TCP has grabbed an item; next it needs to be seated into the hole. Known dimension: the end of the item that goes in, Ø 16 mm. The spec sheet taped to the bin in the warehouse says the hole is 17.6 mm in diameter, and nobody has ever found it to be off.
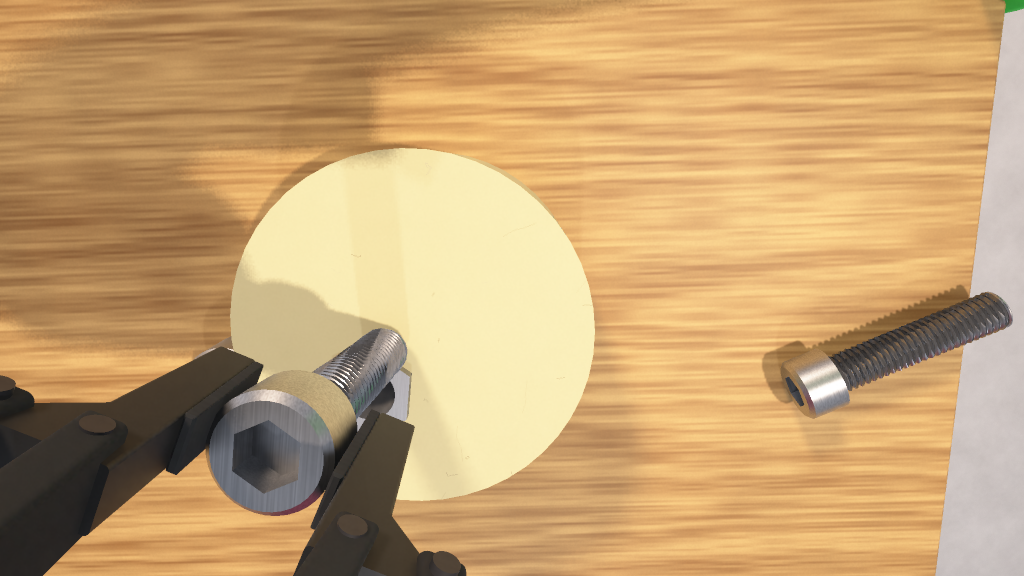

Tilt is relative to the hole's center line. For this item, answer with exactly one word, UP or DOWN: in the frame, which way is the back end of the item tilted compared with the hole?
UP

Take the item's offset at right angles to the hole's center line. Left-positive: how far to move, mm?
6.0 mm

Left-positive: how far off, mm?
-6.0 mm

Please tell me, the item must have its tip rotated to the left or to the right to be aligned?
To the left.

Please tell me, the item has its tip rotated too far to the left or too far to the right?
Too far to the right.

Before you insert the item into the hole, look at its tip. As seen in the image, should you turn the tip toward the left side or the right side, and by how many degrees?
The left side, 2 degrees

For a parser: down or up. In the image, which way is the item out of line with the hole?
up
